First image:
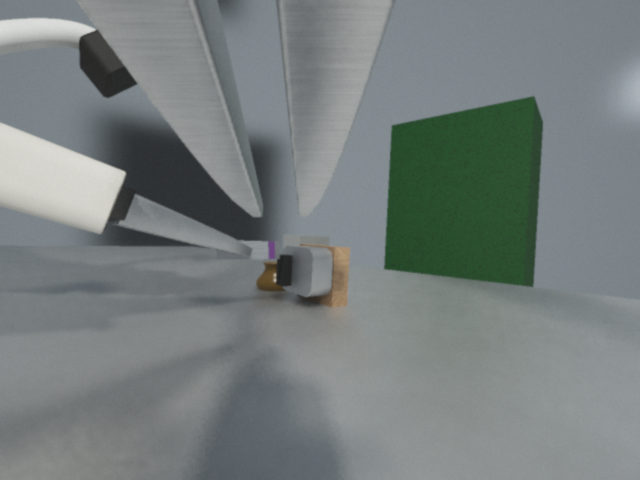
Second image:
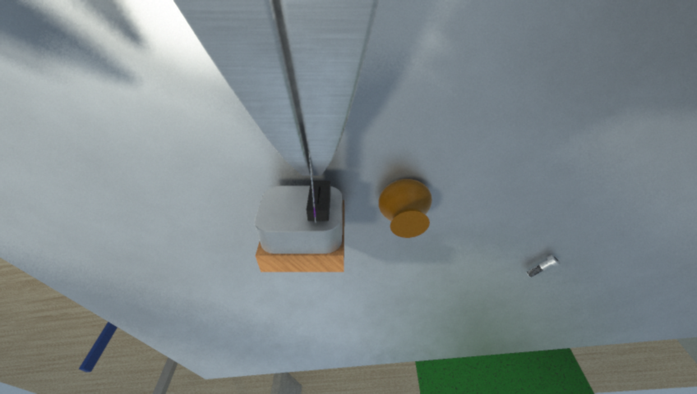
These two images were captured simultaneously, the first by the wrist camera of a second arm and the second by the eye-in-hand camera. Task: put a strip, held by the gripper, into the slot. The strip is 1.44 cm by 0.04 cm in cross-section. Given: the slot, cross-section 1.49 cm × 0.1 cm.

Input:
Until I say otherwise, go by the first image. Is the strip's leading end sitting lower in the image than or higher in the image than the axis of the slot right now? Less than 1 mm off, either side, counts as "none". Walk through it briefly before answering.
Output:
Tip at (279, 250), slot at (279, 270)
Gap along the axis ≈ 2.0 mm
Pushed straight in, it lands at (281, 250)
Its miss has a component of 19.7 px up in the image
Scale that way ≈ 1.2 px/mm
Offset = 19.7 / 1.2 = 16.4 mm
So: Higher
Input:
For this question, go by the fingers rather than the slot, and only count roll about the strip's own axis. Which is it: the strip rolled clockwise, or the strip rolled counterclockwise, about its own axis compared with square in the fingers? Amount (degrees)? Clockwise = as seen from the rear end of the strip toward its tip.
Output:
8 deg counterclockwise
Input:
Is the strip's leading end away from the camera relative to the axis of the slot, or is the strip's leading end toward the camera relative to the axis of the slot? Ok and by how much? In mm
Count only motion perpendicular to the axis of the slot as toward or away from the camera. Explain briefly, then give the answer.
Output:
The first image: tip at (279, 250), slot at (279, 270)
The second image: tip at (314, 212), slot at (318, 194)
Let g be the gap along the axis, d the offset away from the first image's camera, and s the offset downward in the first image
s ≈ -16.4 mm
In the first image it looks 0.3 mm out along the axis: 0.87 g + 0.49 d + 0.02 s = 0.3
In the second image it looks -2.9 mm across the axis (right is positive): 1.0 d + 0.04 s = -2.9
Solving: g = 2.0 mm, d = -2.2 mm
So: 2.2 mm toward
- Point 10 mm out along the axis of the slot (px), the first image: (269, 270)
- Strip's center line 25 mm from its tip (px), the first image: (250, 250)
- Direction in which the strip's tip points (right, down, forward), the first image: [0.81, 0.03, 0.59]
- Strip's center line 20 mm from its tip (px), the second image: (312, 182)
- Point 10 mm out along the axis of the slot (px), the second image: (317, 180)
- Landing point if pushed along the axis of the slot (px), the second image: (315, 215)
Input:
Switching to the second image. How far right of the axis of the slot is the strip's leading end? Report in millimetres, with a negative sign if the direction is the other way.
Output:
-3.1
